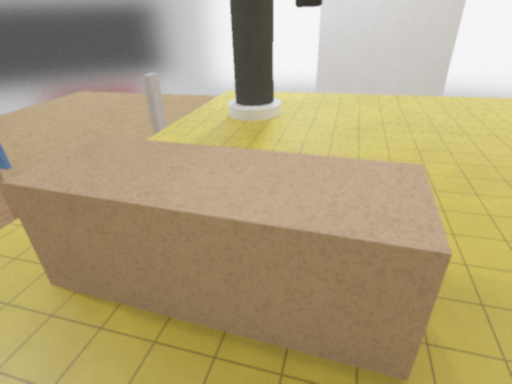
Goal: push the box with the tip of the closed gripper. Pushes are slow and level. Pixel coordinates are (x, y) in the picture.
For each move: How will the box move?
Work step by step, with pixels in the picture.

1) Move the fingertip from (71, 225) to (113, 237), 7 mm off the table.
Center of mass: (220, 230)
The line of the push goes through the center of mass.
That leaves almost no lever to turn it.
Answer: It slides along with almost no turn.
